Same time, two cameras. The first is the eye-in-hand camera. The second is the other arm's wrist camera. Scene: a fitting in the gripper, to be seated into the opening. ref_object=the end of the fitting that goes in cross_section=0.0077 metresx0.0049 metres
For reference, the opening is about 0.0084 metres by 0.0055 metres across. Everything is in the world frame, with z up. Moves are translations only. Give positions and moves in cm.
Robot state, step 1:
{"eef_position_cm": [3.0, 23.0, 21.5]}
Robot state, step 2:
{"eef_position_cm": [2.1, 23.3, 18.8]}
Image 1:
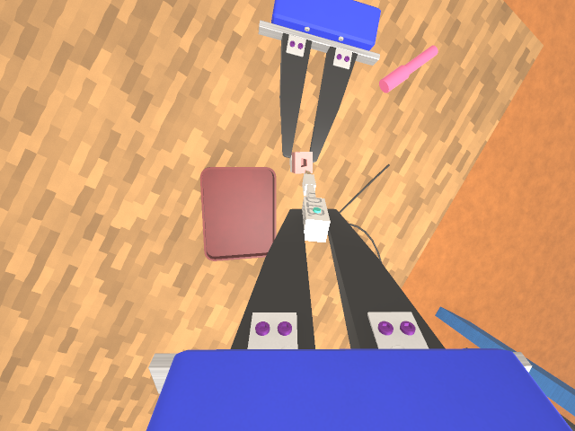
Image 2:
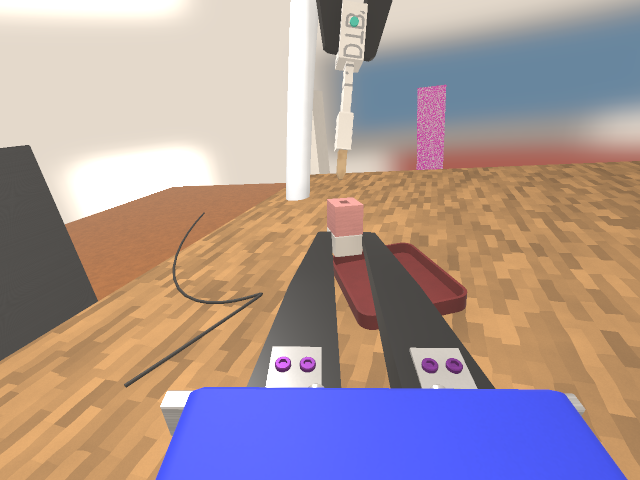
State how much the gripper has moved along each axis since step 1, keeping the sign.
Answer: [-0.9, 0.3, -2.7]
